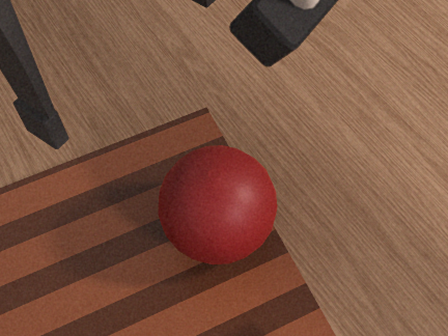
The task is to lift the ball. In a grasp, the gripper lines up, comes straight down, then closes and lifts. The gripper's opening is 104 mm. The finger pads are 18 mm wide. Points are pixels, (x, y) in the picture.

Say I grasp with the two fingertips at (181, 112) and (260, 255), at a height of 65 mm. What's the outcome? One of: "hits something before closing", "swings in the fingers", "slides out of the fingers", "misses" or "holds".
slides out of the fingers
